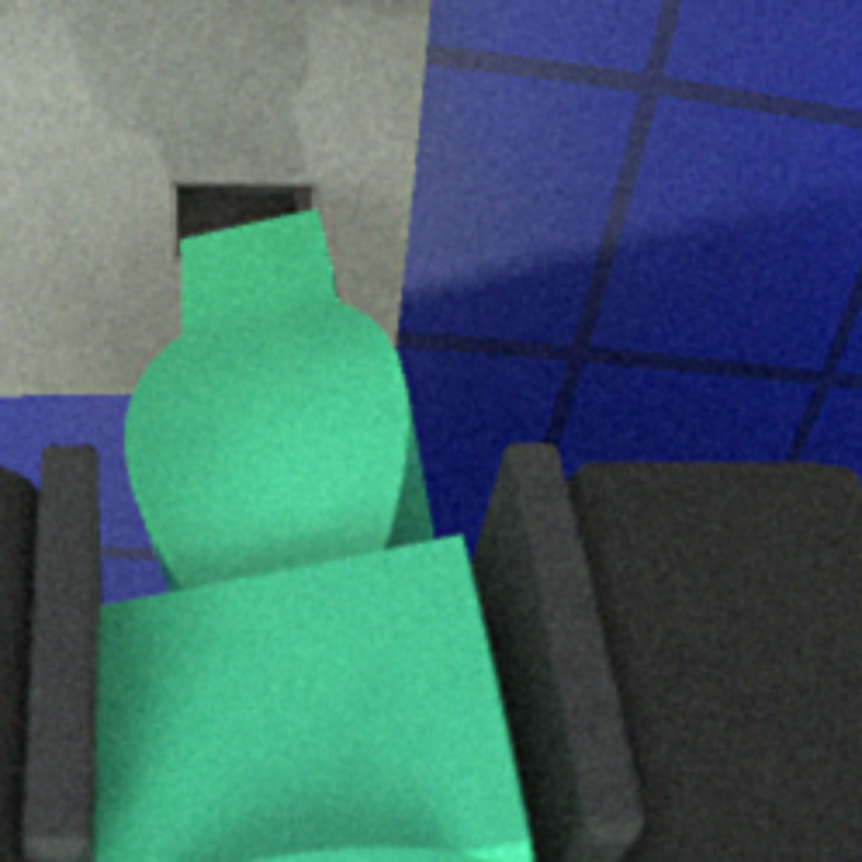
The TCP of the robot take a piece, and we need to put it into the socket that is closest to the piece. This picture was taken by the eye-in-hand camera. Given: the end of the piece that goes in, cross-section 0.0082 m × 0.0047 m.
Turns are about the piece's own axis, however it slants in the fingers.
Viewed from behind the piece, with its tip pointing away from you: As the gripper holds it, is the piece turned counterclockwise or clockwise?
counterclockwise
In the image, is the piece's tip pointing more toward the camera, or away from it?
away
